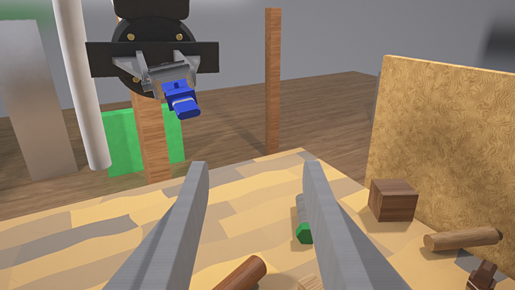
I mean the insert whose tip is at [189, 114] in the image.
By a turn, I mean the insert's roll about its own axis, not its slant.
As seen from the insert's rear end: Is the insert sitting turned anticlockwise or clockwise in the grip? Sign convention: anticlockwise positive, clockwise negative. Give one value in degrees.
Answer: -10
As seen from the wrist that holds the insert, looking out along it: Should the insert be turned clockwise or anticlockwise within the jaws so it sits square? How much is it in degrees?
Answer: 10° anticlockwise
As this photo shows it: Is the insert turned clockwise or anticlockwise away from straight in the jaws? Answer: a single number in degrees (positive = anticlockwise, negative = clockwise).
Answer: +10
